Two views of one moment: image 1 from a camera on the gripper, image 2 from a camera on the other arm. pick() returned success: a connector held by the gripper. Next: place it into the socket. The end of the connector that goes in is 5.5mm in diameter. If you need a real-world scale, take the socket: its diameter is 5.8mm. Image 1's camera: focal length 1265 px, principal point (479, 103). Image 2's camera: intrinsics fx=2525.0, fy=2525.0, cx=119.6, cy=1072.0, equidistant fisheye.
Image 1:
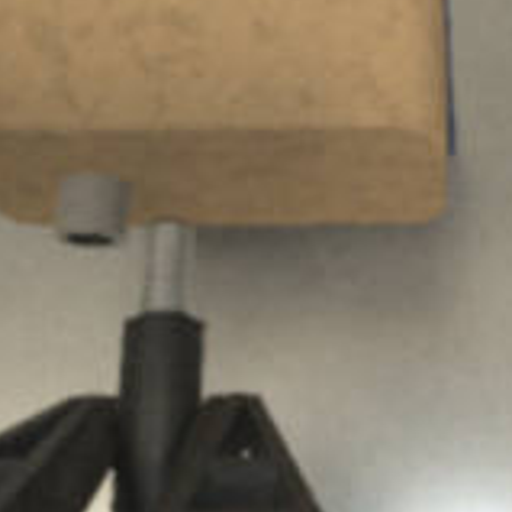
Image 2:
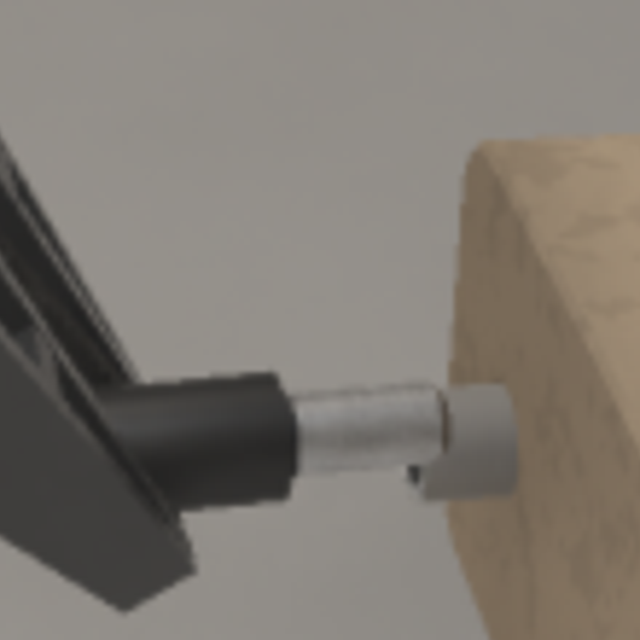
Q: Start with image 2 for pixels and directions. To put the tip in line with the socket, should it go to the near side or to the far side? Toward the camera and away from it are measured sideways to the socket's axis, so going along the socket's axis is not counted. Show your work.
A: Image 2: tip at (443, 420), socket at (412, 447)
Image 1: tip at (169, 223), socket at (90, 239)
Let g be the gap along the axis, d the offset away from image 2's camera, and s the offset downward in image 2
s ≈ -1.6 mm
In image 2 it looks -2.1 mm out along the axis: 0.98 g + 0.22 d = -2.1
In image 1 it looks 8.2 mm across the axis (right is positive): -0.59 d + 0.81 s = 8.2
Solving: g = 1.5 mm, d = -16.1 mm
Final answer: Far side
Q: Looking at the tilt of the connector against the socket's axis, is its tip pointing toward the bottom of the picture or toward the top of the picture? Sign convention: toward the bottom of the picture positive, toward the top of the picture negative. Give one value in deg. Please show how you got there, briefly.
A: Tip at (443, 420)
10 mm back along its center line: (293, 434)
If it were straight, that would be at (293, 433)
The difference has a component of 1.5 px toward the bottom of the picture
At about 15.33 px/mm, that's 1.5 / 15.33 = 0.1 mm
Its rear end leans asin(0.1 / 10) = 1° that way, so its tip points toward the top of the picture
Final answer: -1
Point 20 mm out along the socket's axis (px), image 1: (72, 413)
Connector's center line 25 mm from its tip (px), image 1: (156, 459)
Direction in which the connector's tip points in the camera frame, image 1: [-0.04, -0.93, 0.38]
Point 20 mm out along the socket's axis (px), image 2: (136, 471)
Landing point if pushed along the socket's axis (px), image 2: (464, 419)
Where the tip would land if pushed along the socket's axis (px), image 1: (170, 210)
